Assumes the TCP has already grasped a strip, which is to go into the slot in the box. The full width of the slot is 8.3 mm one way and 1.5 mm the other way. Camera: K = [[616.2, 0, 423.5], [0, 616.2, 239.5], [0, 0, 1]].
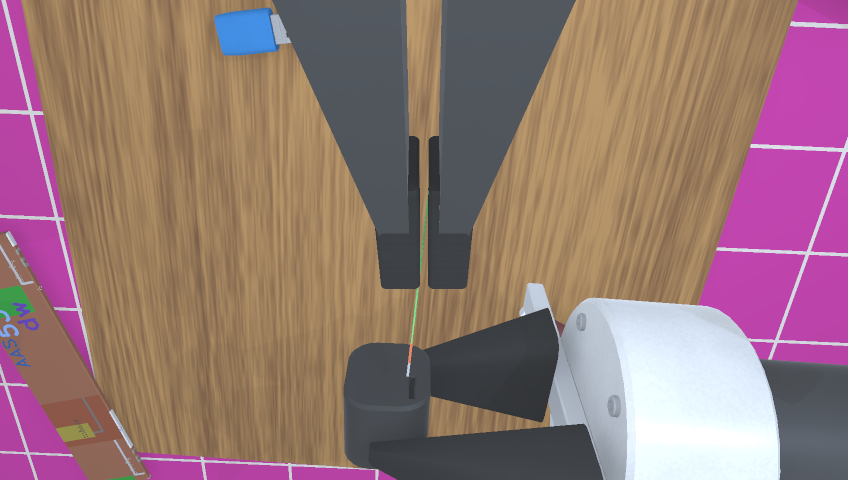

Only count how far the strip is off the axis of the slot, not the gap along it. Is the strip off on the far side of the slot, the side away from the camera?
Yes
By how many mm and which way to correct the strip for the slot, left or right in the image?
1 mm right
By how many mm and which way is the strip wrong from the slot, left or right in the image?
1 mm left
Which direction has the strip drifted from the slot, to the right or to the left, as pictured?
It has drifted to the left.
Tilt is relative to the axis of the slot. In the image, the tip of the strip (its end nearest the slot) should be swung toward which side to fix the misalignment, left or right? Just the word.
right
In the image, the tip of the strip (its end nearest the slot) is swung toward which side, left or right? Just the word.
left
